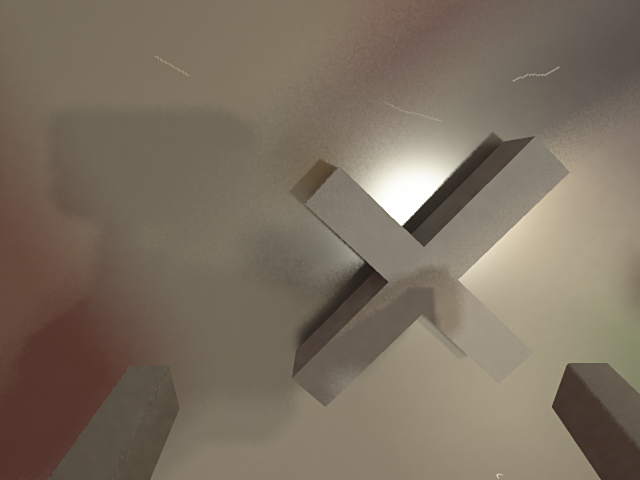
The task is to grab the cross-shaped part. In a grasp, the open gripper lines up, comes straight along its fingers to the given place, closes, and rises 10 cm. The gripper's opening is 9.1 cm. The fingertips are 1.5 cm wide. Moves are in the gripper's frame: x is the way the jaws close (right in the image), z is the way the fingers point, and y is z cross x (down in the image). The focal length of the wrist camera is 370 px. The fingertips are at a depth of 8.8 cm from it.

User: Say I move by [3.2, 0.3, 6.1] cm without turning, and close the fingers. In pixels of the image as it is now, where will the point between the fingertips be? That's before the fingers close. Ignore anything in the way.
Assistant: [430, 268]

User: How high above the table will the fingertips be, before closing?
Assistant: 2.5 cm

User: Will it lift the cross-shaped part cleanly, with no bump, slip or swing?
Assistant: No

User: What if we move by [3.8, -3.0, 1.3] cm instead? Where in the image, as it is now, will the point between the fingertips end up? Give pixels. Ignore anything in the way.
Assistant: [528, 246]

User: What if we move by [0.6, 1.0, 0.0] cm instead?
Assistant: [386, 417]
